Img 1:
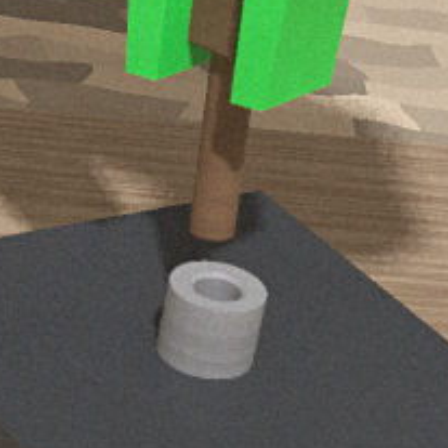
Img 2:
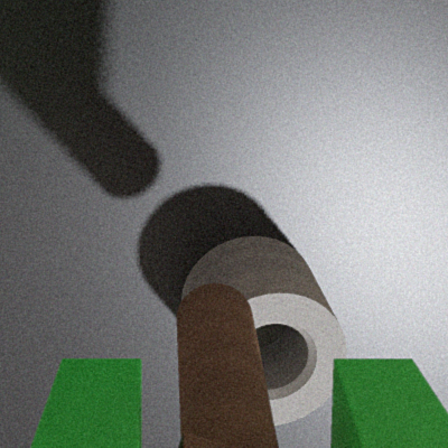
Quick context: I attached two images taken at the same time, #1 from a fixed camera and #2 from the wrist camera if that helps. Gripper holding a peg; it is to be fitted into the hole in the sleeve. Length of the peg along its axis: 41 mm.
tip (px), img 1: [211, 234]
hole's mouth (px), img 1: [218, 286]
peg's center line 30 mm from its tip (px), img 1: [234, 54]
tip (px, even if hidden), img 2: [214, 316]
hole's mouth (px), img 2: [273, 360]
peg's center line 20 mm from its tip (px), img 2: [227, 434]
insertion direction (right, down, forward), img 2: [-0.12, -0.26, 0.96]
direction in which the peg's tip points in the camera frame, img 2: [0.00, -0.17, 0.99]
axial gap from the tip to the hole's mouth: 4 mm
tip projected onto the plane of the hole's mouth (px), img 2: [208, 297]
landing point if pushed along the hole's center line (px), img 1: [207, 253]
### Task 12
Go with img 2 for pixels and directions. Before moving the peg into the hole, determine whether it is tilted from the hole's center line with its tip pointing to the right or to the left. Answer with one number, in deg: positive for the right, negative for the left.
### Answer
5
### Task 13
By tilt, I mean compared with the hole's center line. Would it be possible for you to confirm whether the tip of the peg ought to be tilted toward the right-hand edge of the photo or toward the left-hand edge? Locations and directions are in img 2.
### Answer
It ought to be tilted toward the left-hand edge.
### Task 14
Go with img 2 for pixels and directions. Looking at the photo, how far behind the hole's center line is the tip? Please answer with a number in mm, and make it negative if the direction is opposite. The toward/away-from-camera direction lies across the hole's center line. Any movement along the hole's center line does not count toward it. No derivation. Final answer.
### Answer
-10
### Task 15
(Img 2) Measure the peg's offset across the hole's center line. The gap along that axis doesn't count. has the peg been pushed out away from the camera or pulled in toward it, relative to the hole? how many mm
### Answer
pulled in toward the camera, 10 mm
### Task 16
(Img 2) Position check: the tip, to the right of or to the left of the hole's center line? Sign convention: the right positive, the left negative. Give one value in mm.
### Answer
-4
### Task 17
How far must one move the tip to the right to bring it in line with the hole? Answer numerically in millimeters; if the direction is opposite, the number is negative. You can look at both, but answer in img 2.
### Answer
4
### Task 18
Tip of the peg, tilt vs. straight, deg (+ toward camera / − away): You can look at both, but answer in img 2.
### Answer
-8°
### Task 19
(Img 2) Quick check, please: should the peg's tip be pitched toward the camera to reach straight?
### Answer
Yes
